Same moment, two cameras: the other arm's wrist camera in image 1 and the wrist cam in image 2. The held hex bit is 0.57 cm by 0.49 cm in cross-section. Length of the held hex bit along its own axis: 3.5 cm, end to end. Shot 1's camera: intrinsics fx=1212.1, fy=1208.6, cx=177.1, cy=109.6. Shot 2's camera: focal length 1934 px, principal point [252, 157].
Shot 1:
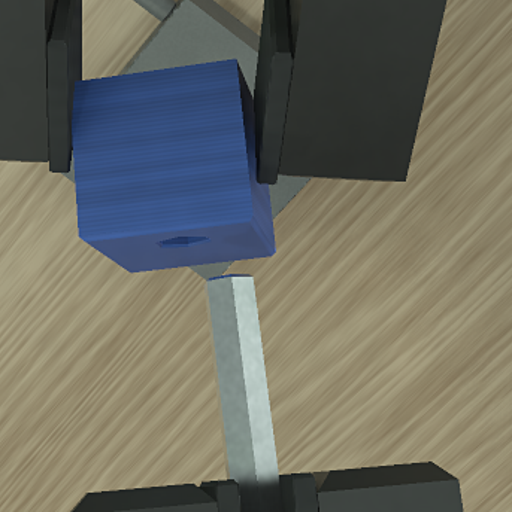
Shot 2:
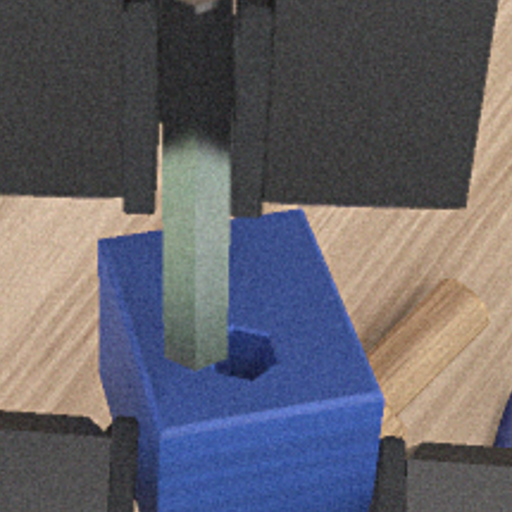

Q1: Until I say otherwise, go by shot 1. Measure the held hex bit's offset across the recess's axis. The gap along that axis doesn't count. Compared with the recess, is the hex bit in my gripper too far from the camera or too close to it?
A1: It's too close to the camera.
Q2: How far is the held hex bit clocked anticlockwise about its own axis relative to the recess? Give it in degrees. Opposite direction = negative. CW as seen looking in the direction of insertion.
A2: -15
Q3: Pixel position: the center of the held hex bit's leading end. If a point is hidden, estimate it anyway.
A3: [227, 278]
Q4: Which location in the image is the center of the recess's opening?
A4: [183, 242]
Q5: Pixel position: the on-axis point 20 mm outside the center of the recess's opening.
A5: [200, 427]
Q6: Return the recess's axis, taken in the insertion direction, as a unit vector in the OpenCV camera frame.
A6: [-0.09, -0.95, 0.29]
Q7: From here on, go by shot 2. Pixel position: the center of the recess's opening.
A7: [242, 352]
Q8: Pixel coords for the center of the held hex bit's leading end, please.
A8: [195, 347]
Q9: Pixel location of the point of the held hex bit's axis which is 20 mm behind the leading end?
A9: [196, 157]
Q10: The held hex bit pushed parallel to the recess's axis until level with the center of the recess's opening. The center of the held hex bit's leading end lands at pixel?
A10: [194, 390]
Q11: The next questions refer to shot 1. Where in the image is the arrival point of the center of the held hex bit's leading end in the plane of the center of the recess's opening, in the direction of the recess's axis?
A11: [223, 231]
